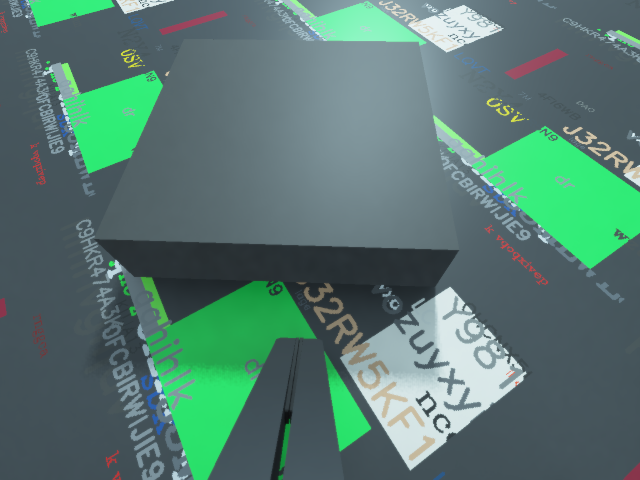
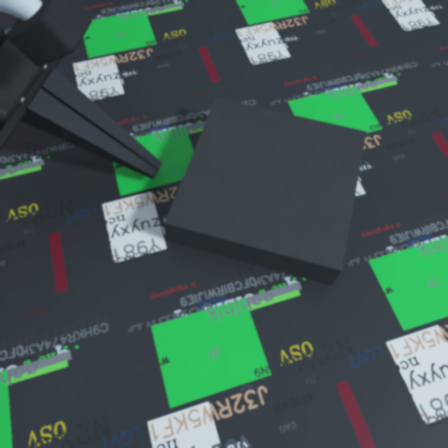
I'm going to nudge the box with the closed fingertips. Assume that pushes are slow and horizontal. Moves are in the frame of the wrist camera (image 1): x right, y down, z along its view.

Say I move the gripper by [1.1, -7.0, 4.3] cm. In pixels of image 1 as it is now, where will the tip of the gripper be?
[328, 172]

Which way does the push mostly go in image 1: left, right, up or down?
up

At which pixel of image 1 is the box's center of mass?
[292, 145]

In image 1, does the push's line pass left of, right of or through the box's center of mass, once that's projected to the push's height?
Right of it

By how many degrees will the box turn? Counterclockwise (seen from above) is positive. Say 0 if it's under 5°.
11

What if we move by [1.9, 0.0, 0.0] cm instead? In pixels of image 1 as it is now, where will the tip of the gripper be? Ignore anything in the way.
[353, 343]

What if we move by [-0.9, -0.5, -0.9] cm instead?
[272, 335]
